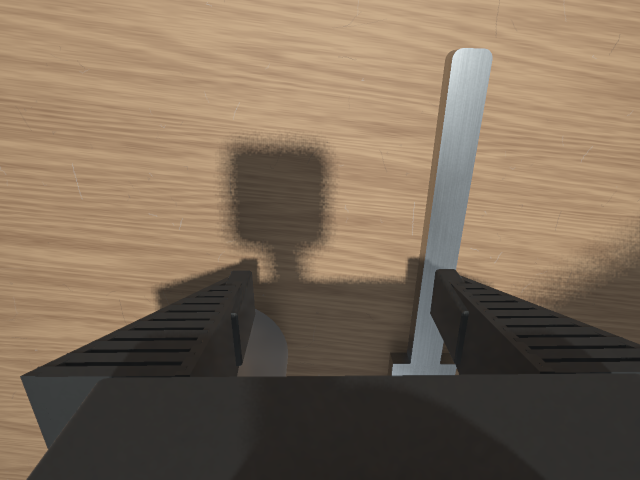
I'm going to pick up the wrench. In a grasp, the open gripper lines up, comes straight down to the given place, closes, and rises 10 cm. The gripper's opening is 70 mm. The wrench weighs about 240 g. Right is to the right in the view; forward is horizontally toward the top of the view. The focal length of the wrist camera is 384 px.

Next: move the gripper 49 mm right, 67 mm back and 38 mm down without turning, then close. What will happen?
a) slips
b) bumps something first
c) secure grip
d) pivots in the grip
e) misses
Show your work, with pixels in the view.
Open fingertips: (360, 363) and (486, 362)
Their height above the table: 5 mm
Way in: clear.
The fingers overlap it by 5 mm from their tips.
Width at the pads: 34 mm
Once gripped, the pads press on it head-on.
Weight: about 240 g
Center of mass: (434, 278), 53 mm horizontally from the middle of where it's gripped
The pads can hold that.
Answer: c

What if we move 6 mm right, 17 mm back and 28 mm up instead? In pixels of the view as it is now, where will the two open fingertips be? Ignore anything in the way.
(261, 378) and (466, 376)

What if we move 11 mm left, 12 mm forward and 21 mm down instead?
(232, 244) and (395, 243)
